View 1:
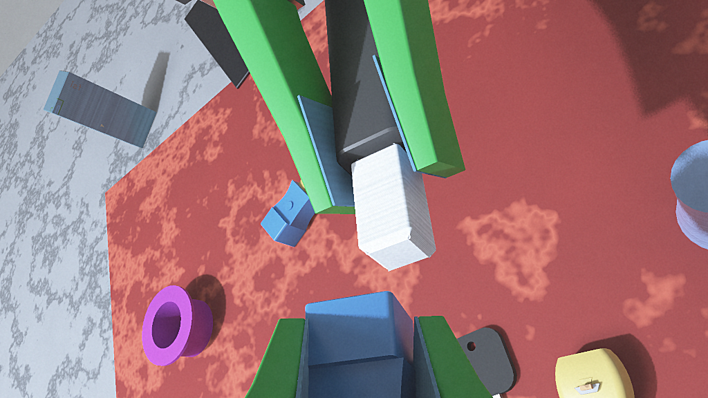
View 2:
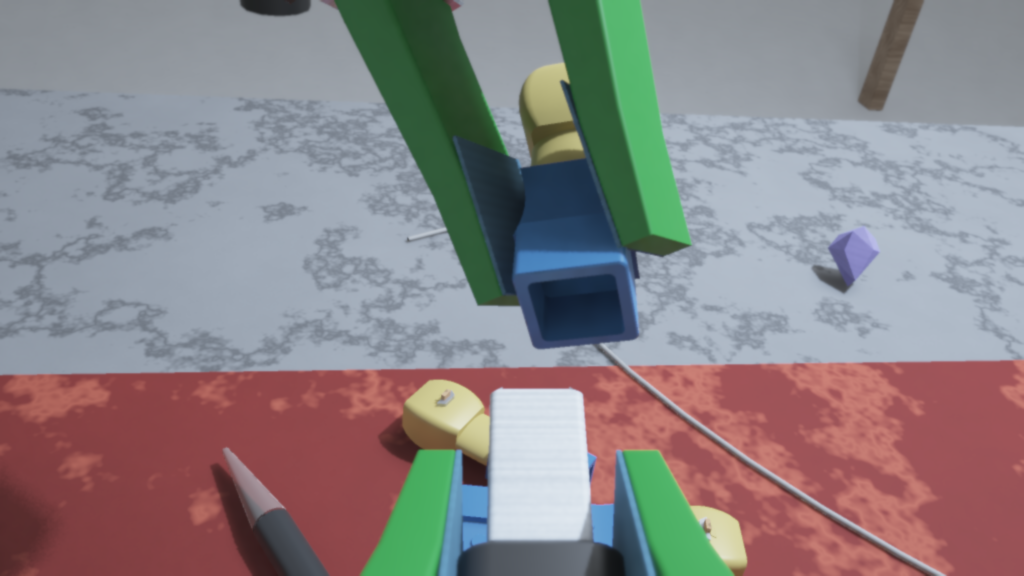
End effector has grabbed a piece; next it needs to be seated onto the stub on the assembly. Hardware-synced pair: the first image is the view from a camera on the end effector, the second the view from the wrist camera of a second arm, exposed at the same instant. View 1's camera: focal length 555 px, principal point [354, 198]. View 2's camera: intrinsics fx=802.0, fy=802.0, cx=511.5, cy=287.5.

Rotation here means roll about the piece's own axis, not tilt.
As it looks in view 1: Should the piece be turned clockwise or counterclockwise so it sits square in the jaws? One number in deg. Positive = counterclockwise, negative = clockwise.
-20
